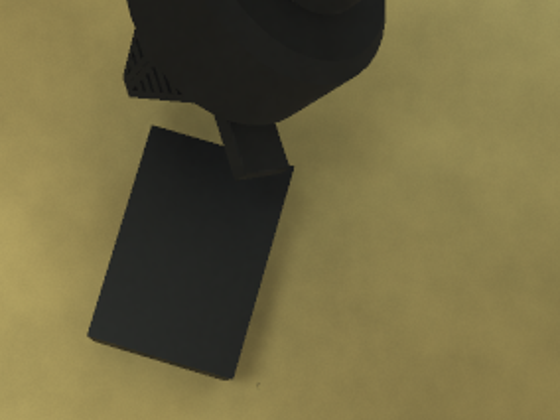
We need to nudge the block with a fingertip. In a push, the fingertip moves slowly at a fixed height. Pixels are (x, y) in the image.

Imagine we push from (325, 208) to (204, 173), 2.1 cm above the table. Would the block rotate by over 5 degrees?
Yes
